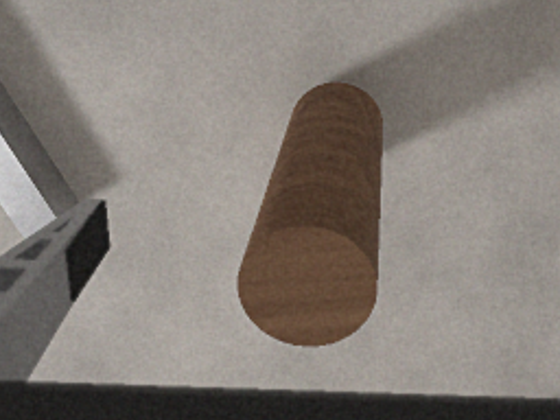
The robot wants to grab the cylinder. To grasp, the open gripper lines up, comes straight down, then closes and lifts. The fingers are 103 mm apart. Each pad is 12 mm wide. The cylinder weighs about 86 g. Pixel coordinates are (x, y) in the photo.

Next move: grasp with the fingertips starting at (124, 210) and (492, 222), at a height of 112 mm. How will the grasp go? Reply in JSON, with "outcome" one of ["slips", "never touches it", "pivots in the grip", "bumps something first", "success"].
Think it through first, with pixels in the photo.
Way in: clear.
The fingers overlap it by 7 mm from their tips.
They meet a corner or a slope.
That's too steep for friction to hold.
Answer: {"outcome": "slips"}
